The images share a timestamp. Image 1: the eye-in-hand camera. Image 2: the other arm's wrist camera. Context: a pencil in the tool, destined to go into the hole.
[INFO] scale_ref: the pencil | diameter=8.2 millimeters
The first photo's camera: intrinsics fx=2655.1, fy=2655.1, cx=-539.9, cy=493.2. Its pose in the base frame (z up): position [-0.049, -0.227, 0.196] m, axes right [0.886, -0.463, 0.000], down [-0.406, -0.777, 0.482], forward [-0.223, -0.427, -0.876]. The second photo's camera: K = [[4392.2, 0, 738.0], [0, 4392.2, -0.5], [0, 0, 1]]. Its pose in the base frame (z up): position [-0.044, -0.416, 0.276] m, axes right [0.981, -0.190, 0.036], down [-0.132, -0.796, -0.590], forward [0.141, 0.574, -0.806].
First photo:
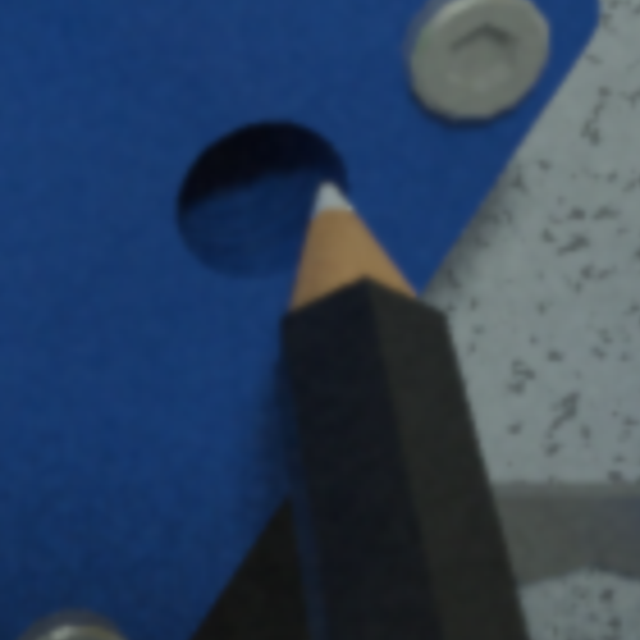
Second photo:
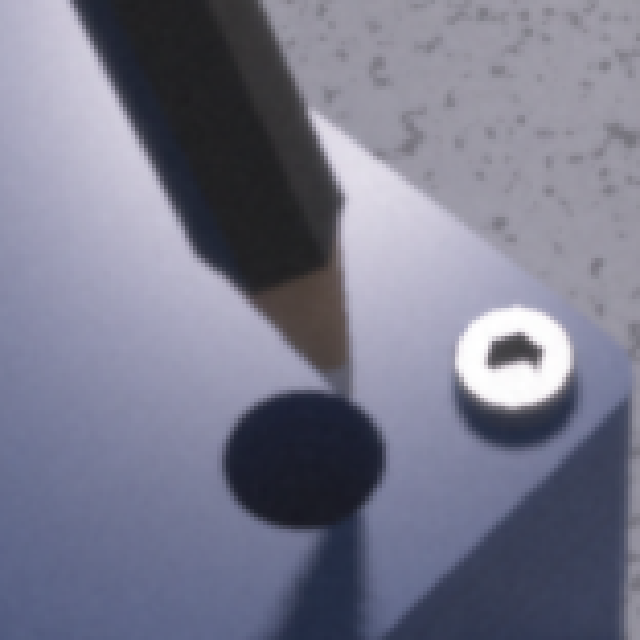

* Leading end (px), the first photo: (327, 192)
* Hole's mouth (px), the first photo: (262, 201)
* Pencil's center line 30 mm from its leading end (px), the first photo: (391, 515)
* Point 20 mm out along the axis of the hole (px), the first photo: (378, 371)
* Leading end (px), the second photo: (346, 391)
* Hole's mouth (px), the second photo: (304, 459)
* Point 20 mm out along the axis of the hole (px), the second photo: (286, 259)
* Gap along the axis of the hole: 4.3 mm
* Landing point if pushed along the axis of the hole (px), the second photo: (349, 432)
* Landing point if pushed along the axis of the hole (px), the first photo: (303, 159)

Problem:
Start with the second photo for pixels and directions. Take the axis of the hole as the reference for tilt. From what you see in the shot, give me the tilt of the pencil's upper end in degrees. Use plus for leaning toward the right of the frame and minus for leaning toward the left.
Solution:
-11.2°

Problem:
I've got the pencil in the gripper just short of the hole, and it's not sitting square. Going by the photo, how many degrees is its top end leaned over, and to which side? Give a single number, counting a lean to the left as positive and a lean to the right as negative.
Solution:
11.2°

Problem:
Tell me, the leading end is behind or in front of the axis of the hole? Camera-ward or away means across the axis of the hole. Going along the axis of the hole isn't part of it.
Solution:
Behind

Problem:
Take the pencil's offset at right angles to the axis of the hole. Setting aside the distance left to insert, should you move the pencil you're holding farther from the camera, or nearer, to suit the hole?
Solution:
Nearer

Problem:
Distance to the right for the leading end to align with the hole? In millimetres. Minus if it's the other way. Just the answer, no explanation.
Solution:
-2.6

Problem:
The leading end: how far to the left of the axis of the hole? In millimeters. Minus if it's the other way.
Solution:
-2.6
